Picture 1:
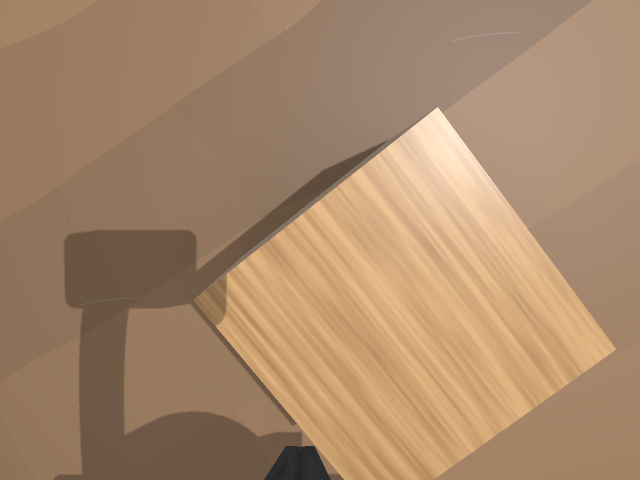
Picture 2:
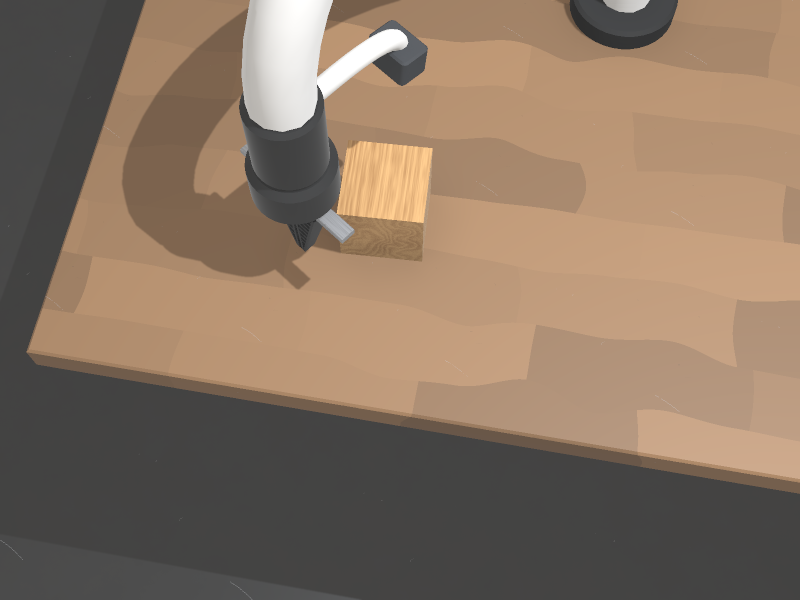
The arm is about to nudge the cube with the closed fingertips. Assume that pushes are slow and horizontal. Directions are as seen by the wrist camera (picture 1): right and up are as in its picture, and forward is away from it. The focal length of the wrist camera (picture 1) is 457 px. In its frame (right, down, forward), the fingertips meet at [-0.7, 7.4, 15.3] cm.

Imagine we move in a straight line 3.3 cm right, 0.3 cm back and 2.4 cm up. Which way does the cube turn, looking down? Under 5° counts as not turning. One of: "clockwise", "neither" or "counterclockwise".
counterclockwise

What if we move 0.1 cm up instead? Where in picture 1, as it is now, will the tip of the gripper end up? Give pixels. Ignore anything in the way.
[300, 456]
